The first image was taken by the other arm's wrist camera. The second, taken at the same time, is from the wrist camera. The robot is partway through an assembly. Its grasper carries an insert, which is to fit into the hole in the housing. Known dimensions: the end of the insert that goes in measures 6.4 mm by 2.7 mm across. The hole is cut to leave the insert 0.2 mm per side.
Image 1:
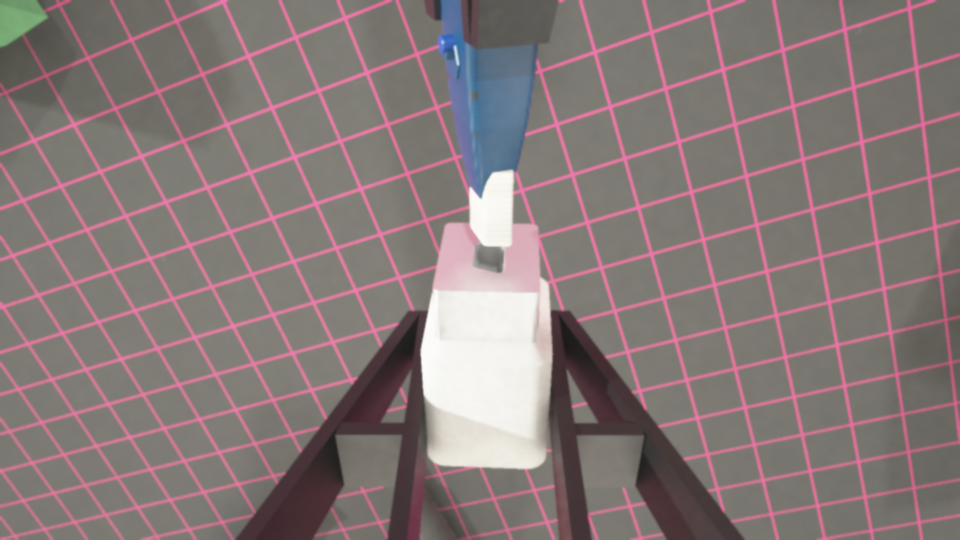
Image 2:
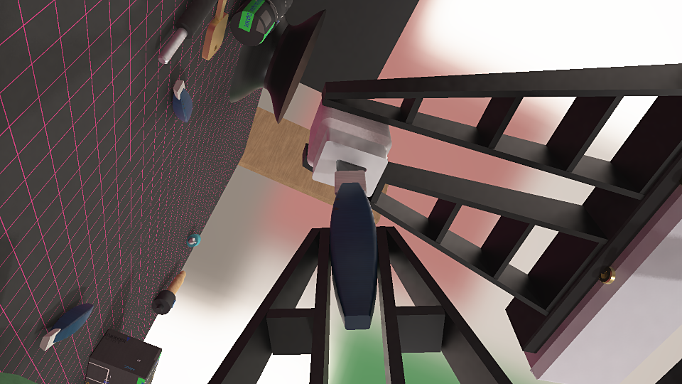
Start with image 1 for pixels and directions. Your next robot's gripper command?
Roll the insert 22° clockwise, as seen from its back end. Then guide it straight in.
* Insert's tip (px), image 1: (489, 234)
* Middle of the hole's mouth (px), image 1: (489, 255)
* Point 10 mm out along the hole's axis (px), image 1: (489, 165)
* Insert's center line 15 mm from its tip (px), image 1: (489, 89)
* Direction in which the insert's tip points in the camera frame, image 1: [0.01, 0.84, 0.54]
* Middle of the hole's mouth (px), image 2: (349, 169)
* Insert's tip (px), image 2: (349, 175)
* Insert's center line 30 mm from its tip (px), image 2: (354, 274)
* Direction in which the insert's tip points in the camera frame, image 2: [-0.01, -0.57, 0.82]
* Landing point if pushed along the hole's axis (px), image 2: (349, 169)
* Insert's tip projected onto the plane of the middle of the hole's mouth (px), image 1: (489, 255)
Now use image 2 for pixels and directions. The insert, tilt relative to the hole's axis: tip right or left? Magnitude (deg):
Left, 1°
